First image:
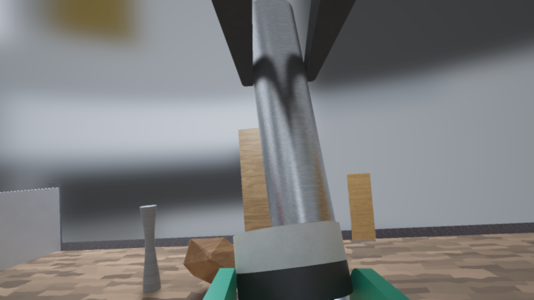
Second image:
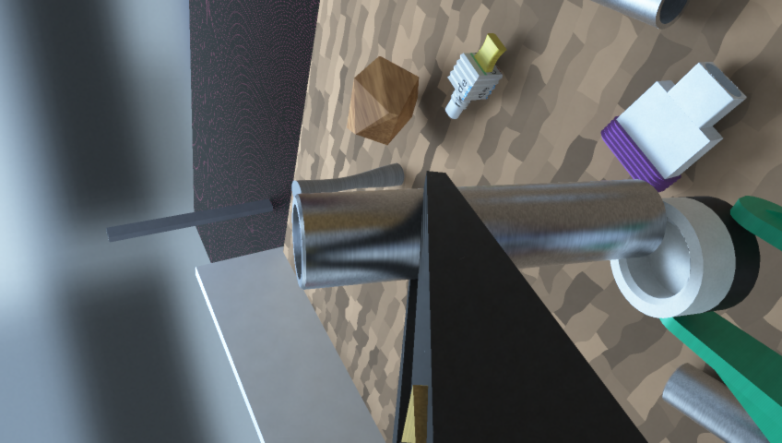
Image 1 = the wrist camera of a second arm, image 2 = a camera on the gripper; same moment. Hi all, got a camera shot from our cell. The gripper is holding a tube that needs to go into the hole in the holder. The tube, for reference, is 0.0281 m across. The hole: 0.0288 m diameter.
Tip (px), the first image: (303, 226)
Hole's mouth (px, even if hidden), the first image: (285, 230)
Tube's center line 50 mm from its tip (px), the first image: (286, 124)
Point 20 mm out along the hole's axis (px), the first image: (279, 181)
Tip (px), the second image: (635, 218)
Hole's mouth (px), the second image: (651, 258)
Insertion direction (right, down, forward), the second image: [0.96, -0.06, 0.28]
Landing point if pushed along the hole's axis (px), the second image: (639, 217)
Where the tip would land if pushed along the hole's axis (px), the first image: (304, 230)
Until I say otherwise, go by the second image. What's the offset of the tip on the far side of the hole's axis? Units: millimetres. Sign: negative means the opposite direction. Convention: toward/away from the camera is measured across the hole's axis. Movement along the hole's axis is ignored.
+3.1
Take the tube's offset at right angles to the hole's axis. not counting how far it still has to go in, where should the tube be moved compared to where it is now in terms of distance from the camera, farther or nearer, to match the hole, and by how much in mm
nearer, 3.1 mm
